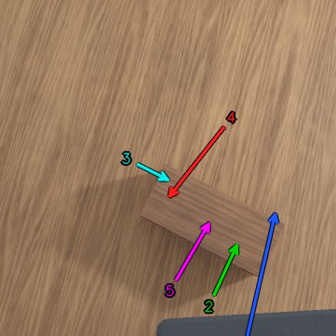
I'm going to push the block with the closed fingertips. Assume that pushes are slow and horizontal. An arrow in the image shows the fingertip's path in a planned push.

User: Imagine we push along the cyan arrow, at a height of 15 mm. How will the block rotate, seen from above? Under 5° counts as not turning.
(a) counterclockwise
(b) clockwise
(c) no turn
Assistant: c
